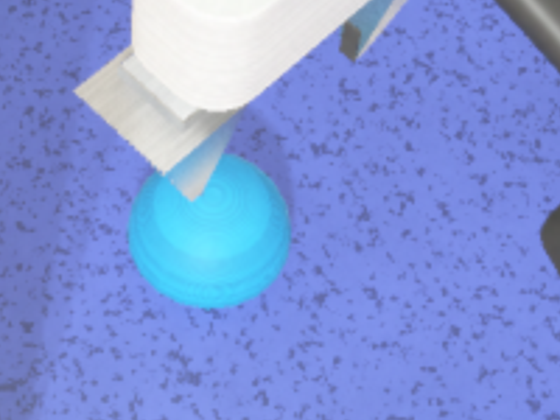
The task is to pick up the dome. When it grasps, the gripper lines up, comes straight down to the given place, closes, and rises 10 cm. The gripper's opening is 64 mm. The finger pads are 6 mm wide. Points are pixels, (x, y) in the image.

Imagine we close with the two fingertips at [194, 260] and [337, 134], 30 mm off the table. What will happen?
The fingers miss it, and close on air.
